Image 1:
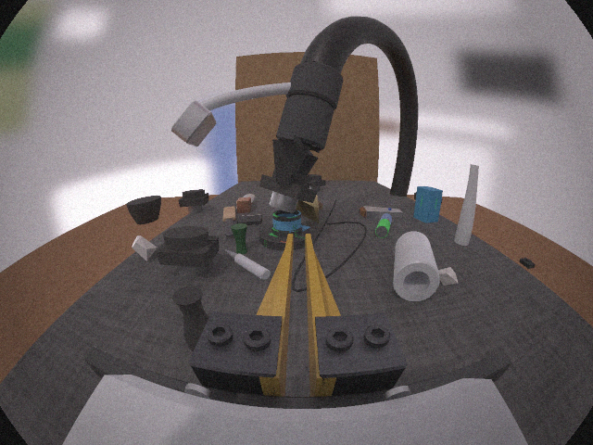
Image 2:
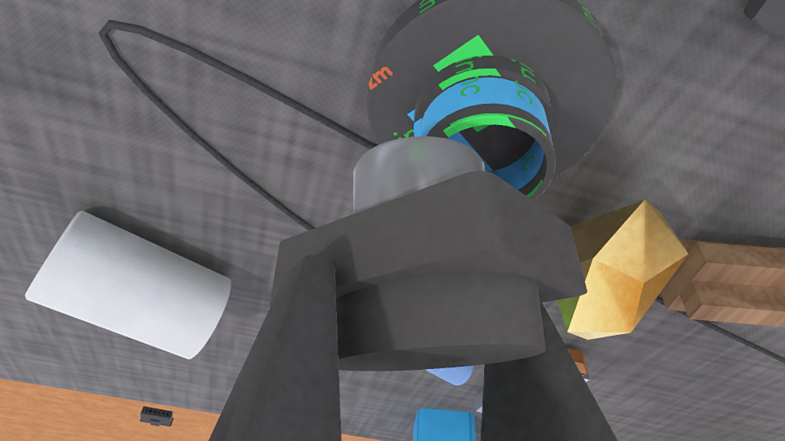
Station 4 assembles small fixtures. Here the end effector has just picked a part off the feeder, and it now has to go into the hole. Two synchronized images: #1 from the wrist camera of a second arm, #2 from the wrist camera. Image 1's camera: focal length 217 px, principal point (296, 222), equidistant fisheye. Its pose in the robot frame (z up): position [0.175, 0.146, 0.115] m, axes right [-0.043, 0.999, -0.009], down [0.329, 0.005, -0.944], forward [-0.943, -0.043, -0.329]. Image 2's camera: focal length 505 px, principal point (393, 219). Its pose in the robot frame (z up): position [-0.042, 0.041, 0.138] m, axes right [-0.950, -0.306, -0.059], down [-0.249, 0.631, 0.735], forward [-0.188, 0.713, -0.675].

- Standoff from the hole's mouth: 11.2 mm
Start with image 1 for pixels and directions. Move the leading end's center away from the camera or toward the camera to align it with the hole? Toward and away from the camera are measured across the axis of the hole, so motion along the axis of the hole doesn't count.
Away
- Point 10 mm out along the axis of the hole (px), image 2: (488, 198)
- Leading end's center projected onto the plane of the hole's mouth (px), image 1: (281, 217)
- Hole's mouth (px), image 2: (486, 172)
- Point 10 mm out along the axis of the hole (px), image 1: (286, 205)
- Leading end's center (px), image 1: (281, 208)
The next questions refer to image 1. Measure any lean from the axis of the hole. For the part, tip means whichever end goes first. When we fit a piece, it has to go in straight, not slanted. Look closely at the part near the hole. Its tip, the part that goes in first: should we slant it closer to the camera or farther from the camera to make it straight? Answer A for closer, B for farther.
B
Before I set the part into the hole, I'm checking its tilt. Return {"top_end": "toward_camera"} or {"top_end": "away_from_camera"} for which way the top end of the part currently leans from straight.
{"top_end": "away_from_camera"}
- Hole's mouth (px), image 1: (286, 212)
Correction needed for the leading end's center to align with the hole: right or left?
Right
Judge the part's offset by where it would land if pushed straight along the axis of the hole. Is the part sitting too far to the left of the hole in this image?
Yes
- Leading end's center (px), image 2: (418, 169)
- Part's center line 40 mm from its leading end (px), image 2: (425, 338)
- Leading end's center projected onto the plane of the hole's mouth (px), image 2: (419, 139)
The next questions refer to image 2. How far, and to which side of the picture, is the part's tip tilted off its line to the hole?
2° to the left
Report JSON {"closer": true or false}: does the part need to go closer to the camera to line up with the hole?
{"closer": false}
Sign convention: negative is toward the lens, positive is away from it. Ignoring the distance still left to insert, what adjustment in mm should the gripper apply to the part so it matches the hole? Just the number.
12.1
